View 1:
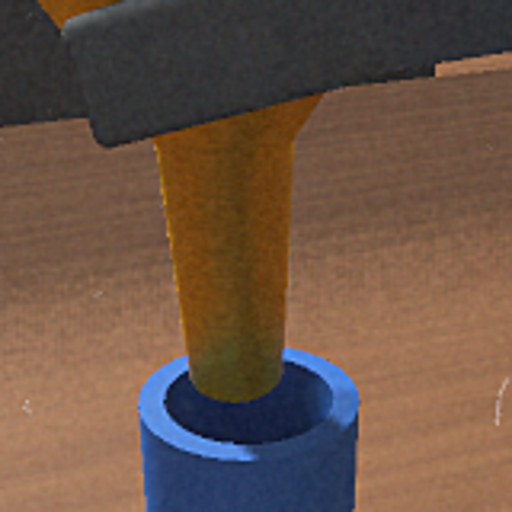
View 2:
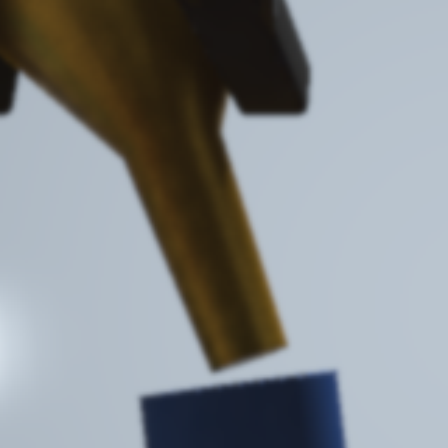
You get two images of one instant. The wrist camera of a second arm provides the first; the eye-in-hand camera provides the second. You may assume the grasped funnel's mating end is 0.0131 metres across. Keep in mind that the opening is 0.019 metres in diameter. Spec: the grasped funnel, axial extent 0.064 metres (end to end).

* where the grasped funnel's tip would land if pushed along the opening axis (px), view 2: (253, 381)
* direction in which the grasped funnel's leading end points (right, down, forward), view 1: [0.03, 0.72, 0.70]
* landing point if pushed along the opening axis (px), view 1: (236, 391)
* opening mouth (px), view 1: (248, 397)
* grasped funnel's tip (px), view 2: (250, 359)
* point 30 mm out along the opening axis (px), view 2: (213, 155)
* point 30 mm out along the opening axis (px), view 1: (244, 136)
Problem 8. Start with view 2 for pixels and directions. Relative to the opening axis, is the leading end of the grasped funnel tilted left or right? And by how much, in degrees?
12° right
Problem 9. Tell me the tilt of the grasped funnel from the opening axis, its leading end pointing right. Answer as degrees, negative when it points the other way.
12
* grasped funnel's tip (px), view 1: (236, 369)
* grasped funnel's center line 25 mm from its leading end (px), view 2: (186, 182)
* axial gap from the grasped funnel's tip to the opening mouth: 3 mm
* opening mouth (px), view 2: (240, 382)
